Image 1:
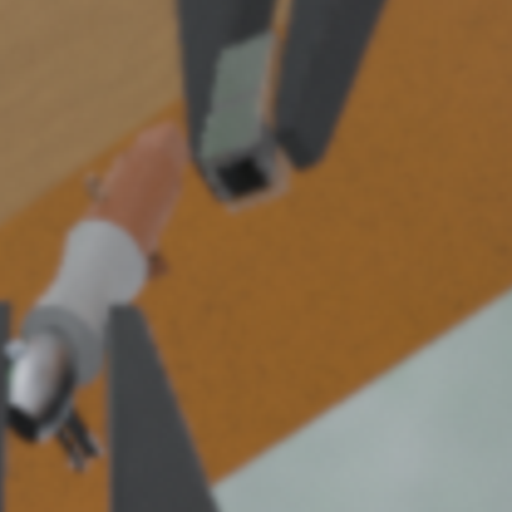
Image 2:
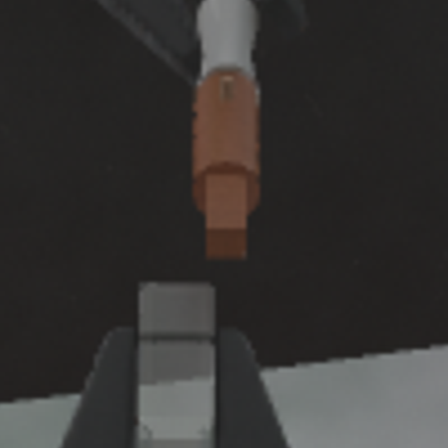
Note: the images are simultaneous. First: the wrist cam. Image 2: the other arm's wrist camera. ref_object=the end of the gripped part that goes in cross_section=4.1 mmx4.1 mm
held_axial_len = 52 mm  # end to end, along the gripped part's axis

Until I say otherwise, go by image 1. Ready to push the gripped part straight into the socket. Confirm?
No. Swing the gripped part's tail end 7 degrees right and 6 degrees away from the camera, pivoting on its tip. Shift the gripped part 9 mm right and 3 mm away from the camera. Then slide it straight in.

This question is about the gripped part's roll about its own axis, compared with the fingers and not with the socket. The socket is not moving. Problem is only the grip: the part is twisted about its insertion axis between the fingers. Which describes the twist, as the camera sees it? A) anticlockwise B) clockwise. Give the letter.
A
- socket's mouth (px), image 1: (242, 178)
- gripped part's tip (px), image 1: (166, 141)
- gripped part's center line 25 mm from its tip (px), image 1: (106, 259)
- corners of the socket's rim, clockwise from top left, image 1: (213, 169), (251, 154), (271, 186), (234, 201)
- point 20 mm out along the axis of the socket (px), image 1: (221, 295)
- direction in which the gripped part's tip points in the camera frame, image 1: [0.30, -0.48, 0.82]
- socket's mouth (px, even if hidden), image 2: (176, 311)
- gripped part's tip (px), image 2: (225, 243)
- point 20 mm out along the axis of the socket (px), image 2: (176, 211)
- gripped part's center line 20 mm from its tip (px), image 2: (226, 124)
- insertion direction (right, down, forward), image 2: [-0.02, 0.52, -0.85]
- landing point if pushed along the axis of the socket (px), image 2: (226, 246)
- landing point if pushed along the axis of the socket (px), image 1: (166, 139)

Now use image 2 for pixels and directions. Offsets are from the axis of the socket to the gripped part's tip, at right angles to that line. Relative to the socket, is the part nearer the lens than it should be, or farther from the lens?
Nearer

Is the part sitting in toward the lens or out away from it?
in
